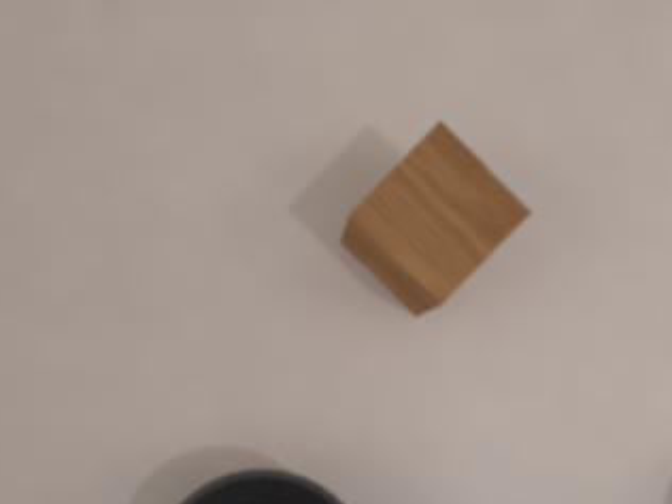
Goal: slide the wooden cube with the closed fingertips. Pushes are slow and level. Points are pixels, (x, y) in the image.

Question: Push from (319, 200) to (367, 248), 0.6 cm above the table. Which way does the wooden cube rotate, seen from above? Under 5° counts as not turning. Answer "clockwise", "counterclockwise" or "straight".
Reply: counterclockwise
